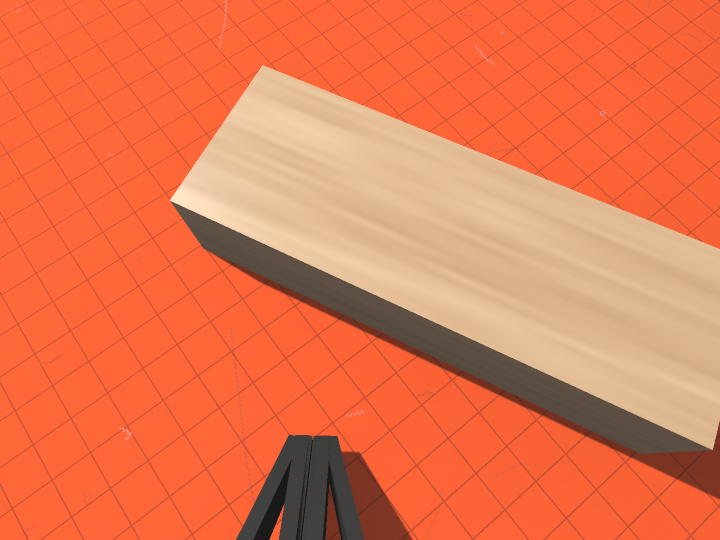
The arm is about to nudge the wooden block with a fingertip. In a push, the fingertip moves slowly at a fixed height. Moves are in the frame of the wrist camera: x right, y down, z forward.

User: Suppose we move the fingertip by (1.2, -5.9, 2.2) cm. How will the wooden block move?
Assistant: It slides, and turns clockwise by about 30° (seen from above).

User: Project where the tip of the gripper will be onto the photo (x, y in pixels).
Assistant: (366, 199)

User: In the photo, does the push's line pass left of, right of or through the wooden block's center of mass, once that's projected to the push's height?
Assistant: Left of it
